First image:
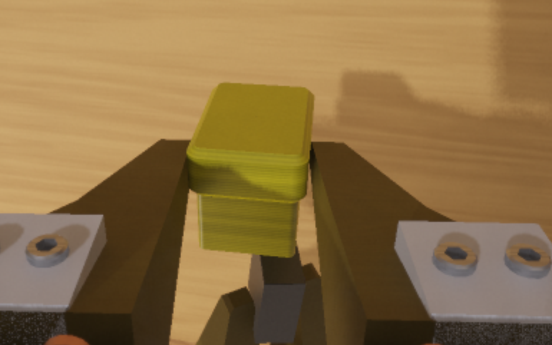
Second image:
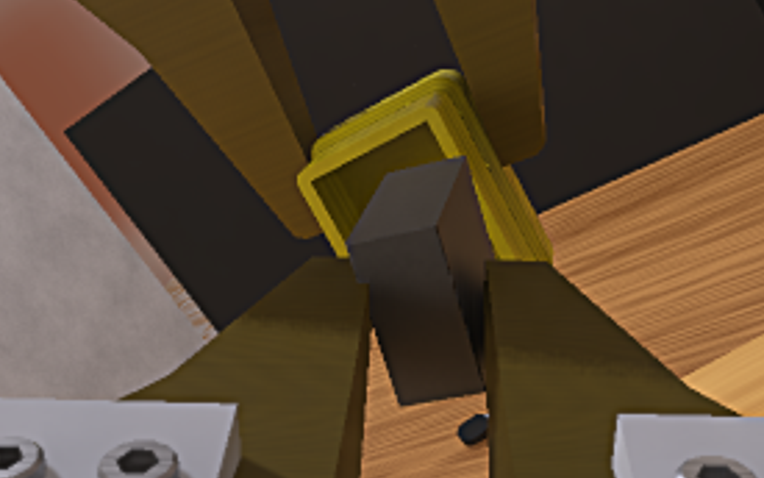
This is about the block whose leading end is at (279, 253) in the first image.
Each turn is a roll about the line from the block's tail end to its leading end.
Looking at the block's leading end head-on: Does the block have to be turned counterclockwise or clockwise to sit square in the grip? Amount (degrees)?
counterclockwise, 17°
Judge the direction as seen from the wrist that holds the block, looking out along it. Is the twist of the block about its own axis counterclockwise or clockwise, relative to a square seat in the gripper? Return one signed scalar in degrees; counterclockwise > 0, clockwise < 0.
17
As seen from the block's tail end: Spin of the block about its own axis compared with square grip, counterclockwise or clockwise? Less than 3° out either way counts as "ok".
counterclockwise
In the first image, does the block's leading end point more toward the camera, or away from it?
toward
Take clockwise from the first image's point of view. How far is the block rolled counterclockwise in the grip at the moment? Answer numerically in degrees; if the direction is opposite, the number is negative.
-17
